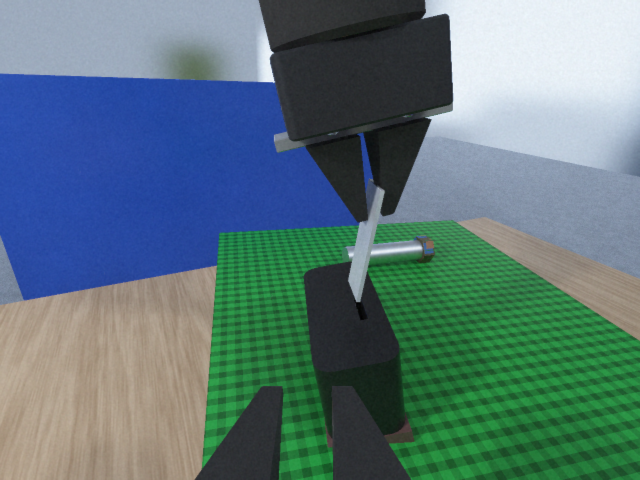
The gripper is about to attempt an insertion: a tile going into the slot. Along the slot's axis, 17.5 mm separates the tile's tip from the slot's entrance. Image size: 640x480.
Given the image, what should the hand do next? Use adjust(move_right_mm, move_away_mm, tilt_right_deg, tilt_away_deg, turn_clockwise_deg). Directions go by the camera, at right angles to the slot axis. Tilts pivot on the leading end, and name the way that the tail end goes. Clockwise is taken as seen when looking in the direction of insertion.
adjust(2.6, 7.2, -17, -3, 2)
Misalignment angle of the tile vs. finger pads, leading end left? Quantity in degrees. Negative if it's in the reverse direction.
20
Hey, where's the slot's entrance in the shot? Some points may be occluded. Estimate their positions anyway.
(360, 306)
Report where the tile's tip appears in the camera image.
(353, 290)
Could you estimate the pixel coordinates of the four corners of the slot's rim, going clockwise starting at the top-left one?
(353, 296), (359, 294), (368, 318), (360, 320)
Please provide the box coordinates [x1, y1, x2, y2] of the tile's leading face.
[348, 280, 360, 302]
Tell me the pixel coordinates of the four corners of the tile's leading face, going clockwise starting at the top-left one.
(348, 280), (351, 280), (360, 302), (356, 302)
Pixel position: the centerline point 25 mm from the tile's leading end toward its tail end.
(361, 254)
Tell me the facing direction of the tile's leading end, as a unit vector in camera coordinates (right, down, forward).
[-0.14, 0.91, 0.39]
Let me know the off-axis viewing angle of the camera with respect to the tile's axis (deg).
60
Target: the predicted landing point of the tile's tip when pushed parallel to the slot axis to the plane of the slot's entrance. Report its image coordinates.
(357, 314)
